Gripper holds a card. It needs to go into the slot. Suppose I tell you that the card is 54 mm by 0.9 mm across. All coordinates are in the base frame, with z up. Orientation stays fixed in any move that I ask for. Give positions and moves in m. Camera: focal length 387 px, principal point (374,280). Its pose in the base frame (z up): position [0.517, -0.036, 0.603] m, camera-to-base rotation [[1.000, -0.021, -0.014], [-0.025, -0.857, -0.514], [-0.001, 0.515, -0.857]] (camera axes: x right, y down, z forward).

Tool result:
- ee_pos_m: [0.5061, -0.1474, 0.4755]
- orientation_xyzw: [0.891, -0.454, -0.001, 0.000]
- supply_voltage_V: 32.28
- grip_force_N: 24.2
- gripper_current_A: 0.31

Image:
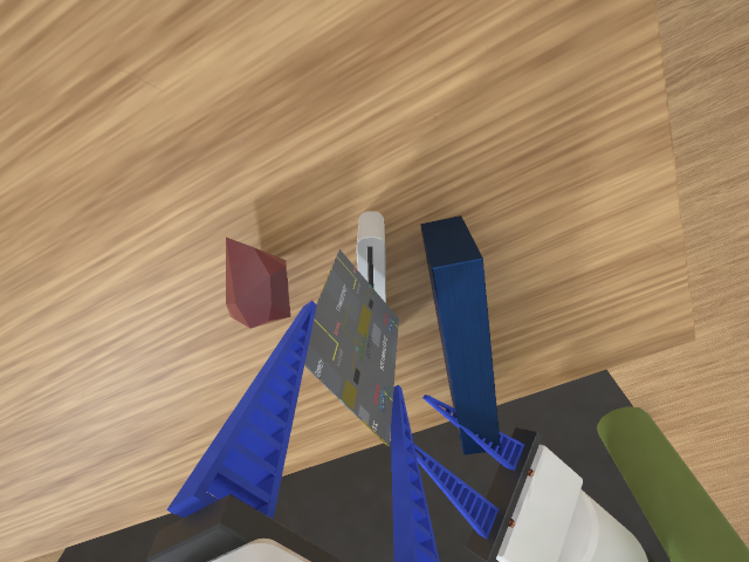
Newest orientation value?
[0.891, -0.454, -0.001, 0.000]
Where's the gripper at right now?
[0.5061, -0.1474, 0.4755]
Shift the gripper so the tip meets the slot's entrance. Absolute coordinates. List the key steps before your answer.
Now at [0.5061, -0.1474, 0.4755]
Move by [0.0004, -0.0063, -0.0050]
x: 0.5061 + 0.0004 = 0.5065
y: -0.1474 - 0.0063 = -0.1537
z: 0.4755 - 0.0050 = 0.4705
Answer: [0.5065, -0.1537, 0.4705]
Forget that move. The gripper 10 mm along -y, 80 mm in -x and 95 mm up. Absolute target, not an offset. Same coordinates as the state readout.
[0.4261, -0.1574, 0.5705]
